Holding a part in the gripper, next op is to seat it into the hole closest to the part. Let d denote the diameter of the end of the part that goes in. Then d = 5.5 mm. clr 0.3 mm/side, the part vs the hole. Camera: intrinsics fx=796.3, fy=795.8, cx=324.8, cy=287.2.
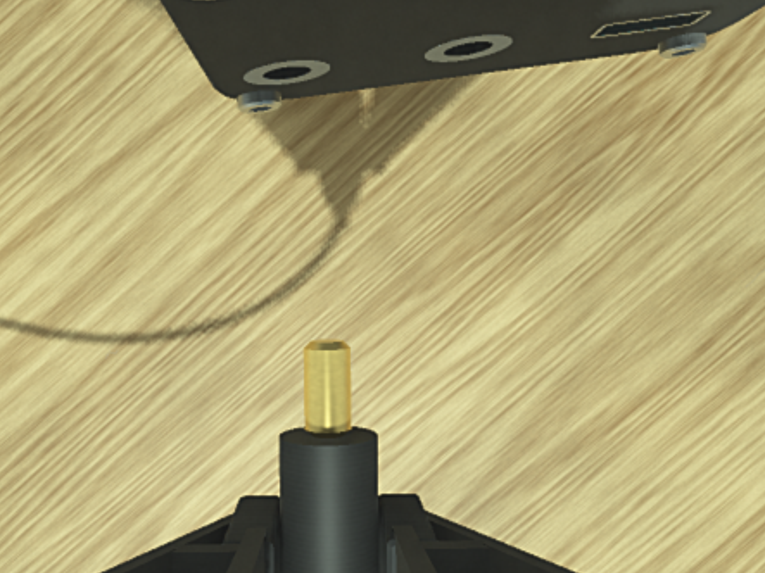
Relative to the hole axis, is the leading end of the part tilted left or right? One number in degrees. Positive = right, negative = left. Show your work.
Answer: Leading end at (326, 340)
20 mm back along its center line: (329, 511)
If it were straight, that would be at (349, 510)
The difference has a component of 20.1 px left
At about 8.56 px/mm, that's 20.1 / 8.56 = 2.3 mm
Its tail end leans asin(2.3 / 20) = 7° that way, so its leading end points right
=> 7

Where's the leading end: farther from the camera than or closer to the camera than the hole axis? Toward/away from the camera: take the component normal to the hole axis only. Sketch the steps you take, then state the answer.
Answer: Leading end at (326, 340), hole at (286, 72)
Gap along the axis ≈ 33.2 mm
Pushed straight in, it lands at (288, 55)
Its miss has a component of 17.0 px closer to the camera
Scale that way ≈ 2.17 px/mm
Offset = 17.0 / 2.17 = 7.8 mm
=> closer
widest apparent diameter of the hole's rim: 49 px
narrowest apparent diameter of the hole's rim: 12 px
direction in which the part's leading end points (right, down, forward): [-0.01, -1.00, -0.03]
